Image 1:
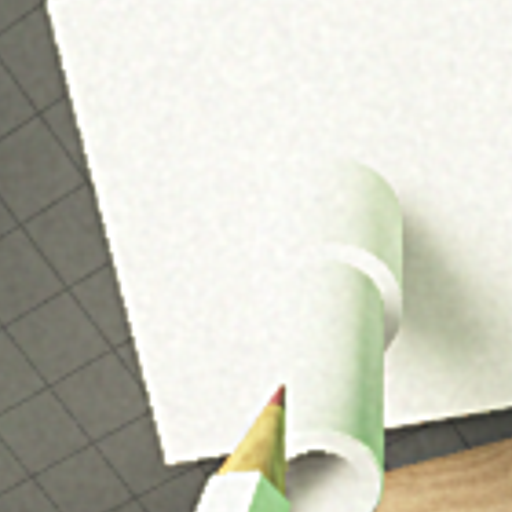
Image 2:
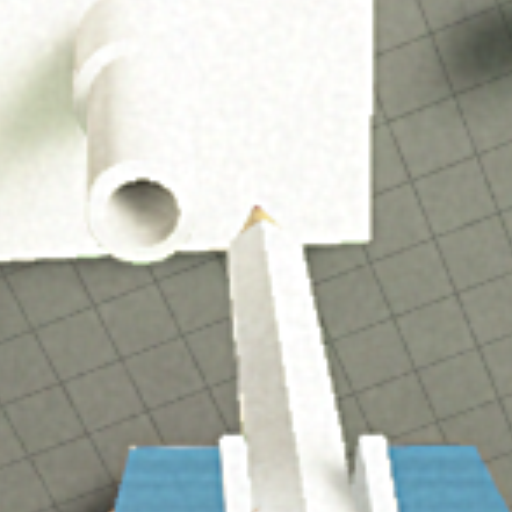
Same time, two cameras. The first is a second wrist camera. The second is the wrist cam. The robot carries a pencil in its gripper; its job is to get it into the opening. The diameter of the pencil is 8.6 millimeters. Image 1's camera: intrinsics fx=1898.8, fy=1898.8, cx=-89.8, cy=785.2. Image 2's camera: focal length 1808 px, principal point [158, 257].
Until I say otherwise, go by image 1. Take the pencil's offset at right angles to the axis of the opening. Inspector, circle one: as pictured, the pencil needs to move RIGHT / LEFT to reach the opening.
Right
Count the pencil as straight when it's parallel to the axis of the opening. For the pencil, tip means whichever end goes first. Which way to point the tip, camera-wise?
Away from the camera.
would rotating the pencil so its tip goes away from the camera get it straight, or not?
yes
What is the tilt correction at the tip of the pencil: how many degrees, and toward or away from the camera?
4° away from the camera
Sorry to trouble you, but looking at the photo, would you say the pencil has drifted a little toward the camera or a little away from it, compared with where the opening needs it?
toward
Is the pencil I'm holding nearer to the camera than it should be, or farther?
It's nearer than it should be.
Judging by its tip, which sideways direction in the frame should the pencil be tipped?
Left
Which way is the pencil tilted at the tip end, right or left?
Right
